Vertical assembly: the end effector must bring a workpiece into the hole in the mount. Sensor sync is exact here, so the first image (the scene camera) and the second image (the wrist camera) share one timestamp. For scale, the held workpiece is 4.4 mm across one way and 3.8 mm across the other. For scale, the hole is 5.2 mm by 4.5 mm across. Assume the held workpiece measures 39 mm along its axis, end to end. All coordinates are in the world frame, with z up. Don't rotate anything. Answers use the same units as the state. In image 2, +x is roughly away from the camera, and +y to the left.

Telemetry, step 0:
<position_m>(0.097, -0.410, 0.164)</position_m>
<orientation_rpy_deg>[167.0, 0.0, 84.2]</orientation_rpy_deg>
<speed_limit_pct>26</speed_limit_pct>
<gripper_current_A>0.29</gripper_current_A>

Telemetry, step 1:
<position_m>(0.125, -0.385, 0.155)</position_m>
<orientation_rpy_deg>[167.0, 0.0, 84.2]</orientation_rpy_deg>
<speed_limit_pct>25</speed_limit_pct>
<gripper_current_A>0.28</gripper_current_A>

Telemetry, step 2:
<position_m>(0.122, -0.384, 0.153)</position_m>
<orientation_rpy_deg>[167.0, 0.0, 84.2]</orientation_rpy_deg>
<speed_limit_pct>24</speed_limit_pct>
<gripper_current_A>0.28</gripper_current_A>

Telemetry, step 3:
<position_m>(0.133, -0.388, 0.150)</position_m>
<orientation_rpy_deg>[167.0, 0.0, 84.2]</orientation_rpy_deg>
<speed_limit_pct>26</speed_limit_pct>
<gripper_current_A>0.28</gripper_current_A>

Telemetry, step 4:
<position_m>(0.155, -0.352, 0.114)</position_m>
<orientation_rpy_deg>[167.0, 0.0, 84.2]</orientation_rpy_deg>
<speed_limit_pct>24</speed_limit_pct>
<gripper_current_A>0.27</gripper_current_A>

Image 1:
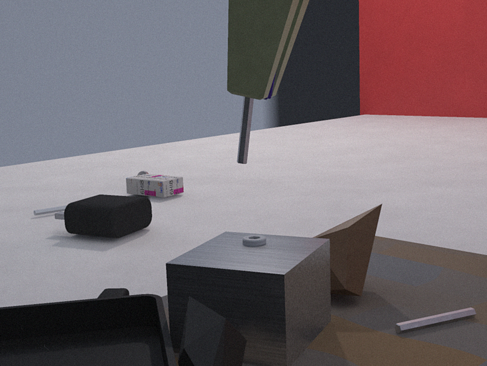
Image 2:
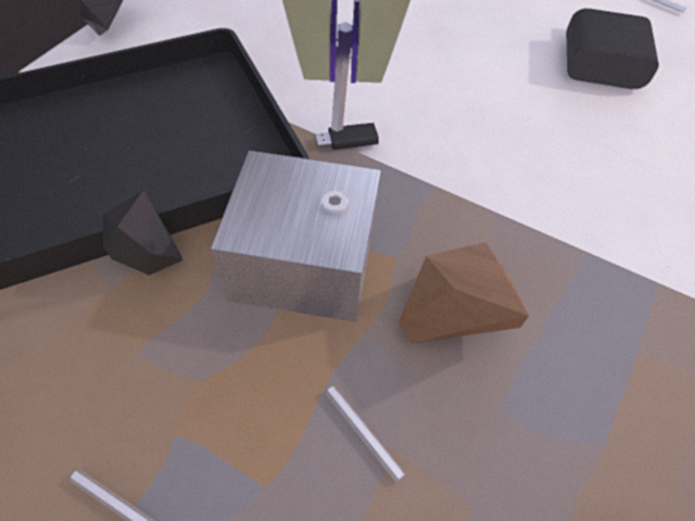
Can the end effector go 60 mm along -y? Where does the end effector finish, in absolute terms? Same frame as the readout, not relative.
(0.155, -0.412, 0.114)

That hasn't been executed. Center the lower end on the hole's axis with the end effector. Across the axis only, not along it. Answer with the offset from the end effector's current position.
(-0.004, 0.000, 0.000)

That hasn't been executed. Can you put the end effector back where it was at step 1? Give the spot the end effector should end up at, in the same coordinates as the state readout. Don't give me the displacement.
(0.125, -0.385, 0.155)
